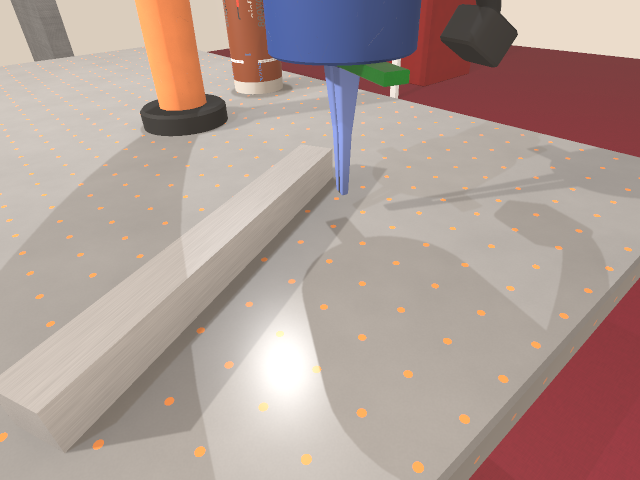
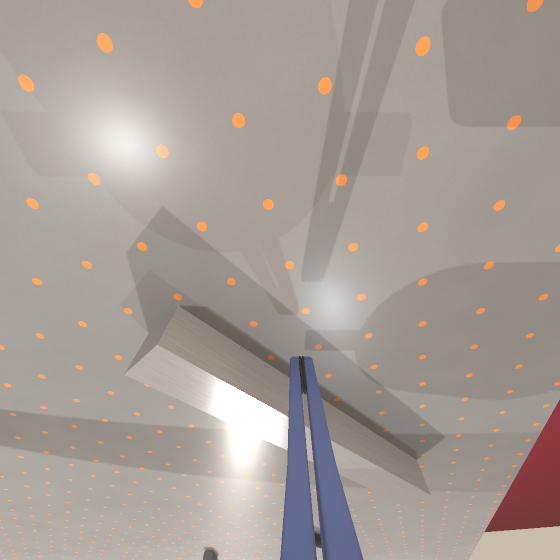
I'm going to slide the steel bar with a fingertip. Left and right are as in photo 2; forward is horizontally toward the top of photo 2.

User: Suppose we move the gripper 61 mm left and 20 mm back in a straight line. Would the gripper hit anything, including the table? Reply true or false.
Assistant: true
